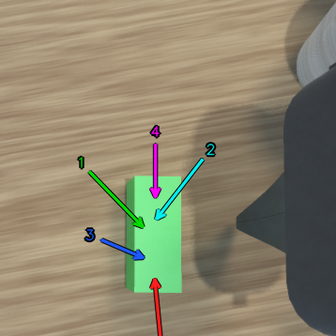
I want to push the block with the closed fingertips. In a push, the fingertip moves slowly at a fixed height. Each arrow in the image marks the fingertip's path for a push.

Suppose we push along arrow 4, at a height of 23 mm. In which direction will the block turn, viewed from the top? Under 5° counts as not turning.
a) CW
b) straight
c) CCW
b
